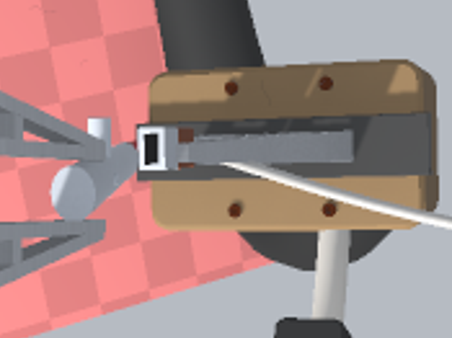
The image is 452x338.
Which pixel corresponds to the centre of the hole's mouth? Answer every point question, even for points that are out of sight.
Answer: [151, 148]
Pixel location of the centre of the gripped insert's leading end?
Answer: [132, 155]
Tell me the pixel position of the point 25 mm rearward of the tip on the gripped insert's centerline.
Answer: [111, 168]
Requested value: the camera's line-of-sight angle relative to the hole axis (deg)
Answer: 20 degrees
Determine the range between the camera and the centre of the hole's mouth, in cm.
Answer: 23.1 cm
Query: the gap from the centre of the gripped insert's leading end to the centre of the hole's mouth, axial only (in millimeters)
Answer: 6 mm
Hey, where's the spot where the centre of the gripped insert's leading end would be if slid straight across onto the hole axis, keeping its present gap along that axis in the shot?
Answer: [142, 149]
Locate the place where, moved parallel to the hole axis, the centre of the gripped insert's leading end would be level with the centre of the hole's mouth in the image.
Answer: [141, 154]
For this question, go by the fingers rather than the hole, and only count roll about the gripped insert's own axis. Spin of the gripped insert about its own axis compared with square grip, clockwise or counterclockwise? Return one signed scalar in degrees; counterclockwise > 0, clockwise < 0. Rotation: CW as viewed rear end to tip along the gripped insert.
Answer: 1
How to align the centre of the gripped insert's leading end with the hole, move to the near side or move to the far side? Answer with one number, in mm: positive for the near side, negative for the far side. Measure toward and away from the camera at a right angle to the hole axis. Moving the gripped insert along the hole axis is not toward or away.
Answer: 2
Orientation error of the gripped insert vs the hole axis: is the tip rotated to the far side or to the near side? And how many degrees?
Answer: far side, 11 degrees
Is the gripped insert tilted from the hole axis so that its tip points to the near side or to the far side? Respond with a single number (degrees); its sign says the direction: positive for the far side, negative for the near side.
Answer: 11
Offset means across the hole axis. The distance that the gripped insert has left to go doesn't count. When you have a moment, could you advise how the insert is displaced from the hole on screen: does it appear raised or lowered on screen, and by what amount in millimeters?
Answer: Lowered, 1 mm
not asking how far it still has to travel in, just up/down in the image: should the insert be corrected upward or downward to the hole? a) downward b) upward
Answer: b
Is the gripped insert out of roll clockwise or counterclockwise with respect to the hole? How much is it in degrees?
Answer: clockwise, 1 degree
